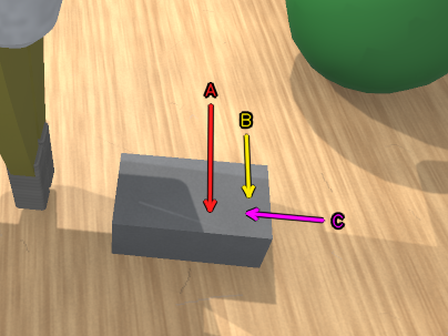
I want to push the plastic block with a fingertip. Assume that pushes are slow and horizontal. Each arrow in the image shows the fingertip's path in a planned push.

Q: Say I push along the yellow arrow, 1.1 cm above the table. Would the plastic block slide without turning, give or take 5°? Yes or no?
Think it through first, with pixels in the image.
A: The push goes from (246, 135) to (248, 195).
In the image, it goes mostly down.
The center of mass is at (189, 209).
The push's line passes right of the center of mass.
Pushing down, right of the center of mass, turns it clockwise.
Answer: No
